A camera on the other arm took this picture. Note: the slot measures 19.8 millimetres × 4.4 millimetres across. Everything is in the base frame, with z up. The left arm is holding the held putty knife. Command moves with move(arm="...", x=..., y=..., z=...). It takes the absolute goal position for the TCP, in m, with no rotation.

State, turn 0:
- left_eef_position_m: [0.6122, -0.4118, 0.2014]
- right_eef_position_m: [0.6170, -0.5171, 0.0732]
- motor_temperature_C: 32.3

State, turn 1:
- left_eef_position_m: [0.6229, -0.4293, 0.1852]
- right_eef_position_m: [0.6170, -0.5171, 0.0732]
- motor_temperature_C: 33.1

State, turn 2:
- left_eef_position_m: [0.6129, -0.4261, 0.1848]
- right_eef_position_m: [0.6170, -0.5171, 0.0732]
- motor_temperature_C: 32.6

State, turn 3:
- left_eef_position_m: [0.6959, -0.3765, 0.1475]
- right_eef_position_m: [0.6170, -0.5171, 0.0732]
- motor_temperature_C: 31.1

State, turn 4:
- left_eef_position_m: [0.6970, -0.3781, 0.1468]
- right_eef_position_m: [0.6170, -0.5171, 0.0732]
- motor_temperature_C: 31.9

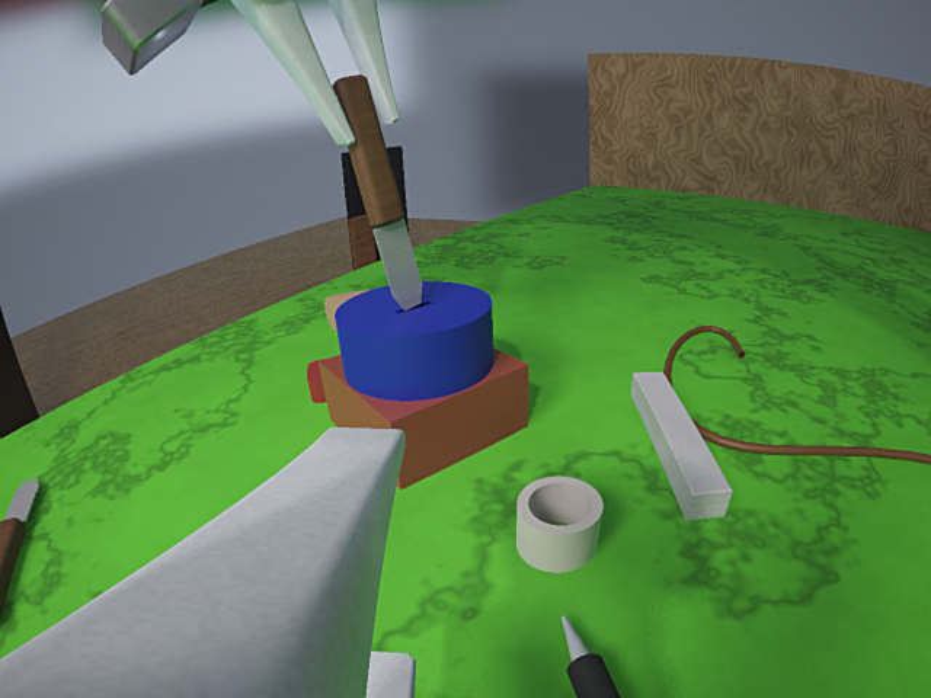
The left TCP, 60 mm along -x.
move(arm="left", x=0.6370, y=-0.3781, z=0.1468)
